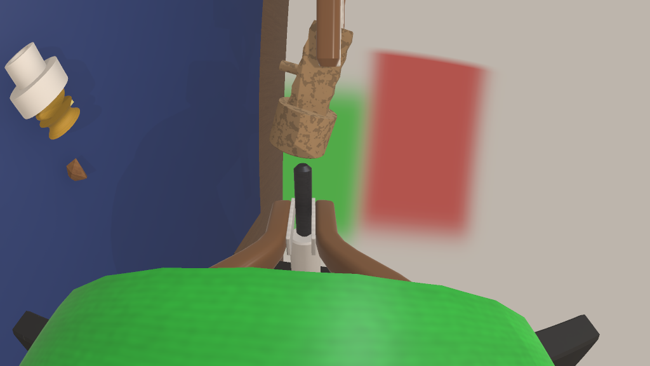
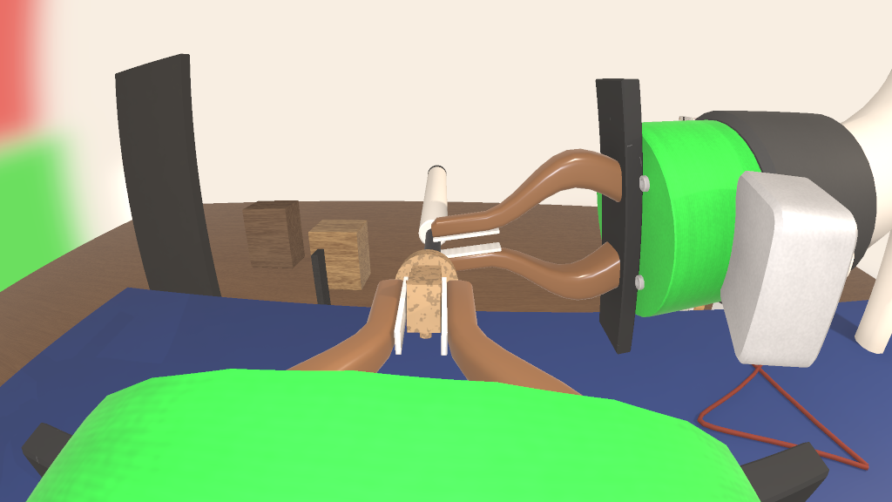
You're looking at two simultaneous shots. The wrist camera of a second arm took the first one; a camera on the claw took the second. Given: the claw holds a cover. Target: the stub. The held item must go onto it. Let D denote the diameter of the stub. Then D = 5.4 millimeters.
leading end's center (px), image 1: x=296, y=145
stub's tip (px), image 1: x=302, y=164
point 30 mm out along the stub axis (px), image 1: x=301, y=61
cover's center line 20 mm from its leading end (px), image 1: x=316, y=79
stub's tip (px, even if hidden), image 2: x=431, y=264
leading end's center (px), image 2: x=427, y=278
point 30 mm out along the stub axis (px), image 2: x=428, y=319
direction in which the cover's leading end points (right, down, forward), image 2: [-0.02, -0.11, 0.99]
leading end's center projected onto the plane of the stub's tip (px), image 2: x=428, y=269
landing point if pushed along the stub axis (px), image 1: x=297, y=163
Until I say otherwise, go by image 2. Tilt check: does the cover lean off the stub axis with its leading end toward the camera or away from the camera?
away
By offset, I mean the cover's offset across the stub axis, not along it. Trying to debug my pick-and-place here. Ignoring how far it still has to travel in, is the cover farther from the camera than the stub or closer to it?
Farther
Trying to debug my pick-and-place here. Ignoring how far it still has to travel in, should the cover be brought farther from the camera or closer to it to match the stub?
Closer
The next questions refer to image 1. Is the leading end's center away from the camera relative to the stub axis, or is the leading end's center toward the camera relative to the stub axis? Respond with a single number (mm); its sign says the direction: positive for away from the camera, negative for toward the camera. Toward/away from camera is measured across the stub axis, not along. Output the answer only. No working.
+1
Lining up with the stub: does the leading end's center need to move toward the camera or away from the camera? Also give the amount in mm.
toward, 1 mm
